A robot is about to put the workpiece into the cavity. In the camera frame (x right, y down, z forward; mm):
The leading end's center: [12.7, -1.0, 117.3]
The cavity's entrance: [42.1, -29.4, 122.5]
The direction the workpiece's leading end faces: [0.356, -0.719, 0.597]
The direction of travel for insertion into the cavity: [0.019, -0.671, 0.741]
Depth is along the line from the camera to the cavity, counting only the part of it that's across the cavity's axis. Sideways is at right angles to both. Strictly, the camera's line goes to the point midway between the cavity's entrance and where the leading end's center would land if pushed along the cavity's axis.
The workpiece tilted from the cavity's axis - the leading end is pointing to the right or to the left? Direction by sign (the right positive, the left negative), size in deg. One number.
21.3

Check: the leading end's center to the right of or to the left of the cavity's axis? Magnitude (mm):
33.2 mm left

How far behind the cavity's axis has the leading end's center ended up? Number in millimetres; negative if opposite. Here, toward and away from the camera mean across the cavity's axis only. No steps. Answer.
6.5
